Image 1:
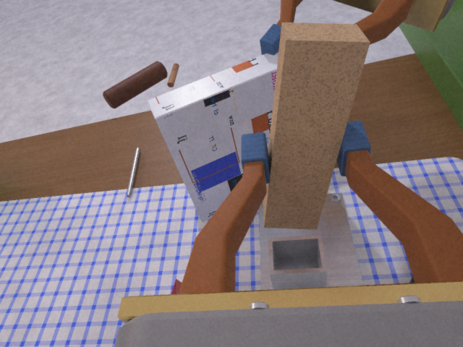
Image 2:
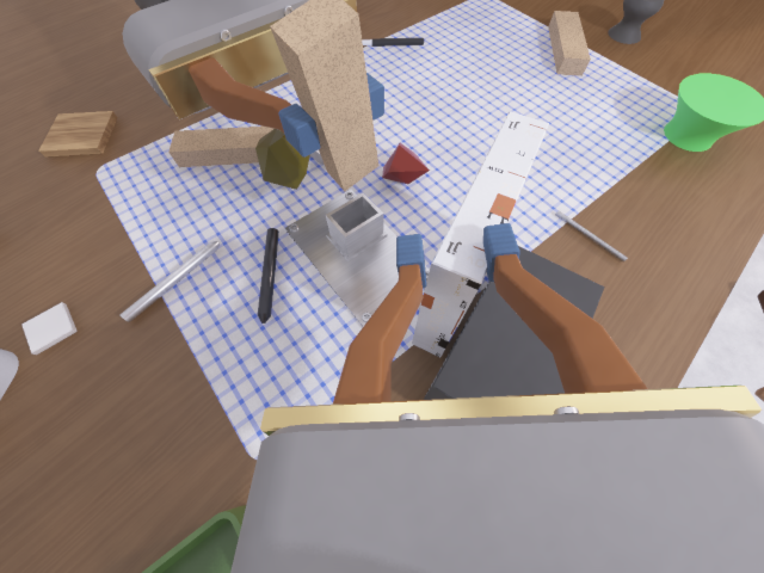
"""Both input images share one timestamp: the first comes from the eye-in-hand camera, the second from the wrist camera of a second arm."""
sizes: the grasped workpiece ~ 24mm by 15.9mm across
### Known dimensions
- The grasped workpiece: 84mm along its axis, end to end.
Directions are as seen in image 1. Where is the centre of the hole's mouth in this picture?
(296, 254)

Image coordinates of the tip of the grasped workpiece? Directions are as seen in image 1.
(288, 215)

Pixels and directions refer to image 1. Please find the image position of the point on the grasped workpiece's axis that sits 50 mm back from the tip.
(305, 126)

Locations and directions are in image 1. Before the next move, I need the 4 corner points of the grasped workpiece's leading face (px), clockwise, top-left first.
(262, 202), (311, 204), (316, 229), (263, 227)

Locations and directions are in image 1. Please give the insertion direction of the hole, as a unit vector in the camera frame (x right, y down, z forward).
[0.18, 0.65, 0.74]

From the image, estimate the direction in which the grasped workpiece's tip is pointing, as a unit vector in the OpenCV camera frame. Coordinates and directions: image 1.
[-0.01, 0.75, 0.66]

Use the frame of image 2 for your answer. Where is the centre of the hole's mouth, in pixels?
(354, 214)

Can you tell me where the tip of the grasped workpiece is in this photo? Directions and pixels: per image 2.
(353, 169)

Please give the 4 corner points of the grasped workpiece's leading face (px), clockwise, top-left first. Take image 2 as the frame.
(327, 172), (361, 147), (379, 166), (344, 191)

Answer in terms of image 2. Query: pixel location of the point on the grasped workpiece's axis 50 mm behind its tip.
(335, 100)

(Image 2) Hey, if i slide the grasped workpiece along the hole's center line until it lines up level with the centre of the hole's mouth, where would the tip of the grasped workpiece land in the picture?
(357, 212)

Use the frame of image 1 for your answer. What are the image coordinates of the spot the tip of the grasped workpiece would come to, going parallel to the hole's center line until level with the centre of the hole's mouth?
(292, 253)

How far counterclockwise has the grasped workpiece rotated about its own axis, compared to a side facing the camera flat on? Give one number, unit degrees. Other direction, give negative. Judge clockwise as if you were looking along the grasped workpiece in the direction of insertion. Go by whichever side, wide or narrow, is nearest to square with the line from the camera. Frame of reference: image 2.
25

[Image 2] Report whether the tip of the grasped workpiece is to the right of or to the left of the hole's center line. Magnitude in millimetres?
right, 2.0 mm

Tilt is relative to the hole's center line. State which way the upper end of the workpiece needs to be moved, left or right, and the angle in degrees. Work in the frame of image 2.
Right, 5 degrees

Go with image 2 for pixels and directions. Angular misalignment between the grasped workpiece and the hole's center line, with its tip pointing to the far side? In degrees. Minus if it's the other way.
12

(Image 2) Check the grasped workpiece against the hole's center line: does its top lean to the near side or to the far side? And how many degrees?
near side, 12 degrees

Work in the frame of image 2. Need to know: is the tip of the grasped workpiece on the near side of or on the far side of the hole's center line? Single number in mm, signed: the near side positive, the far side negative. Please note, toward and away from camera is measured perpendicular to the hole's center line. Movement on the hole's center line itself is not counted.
-0.7
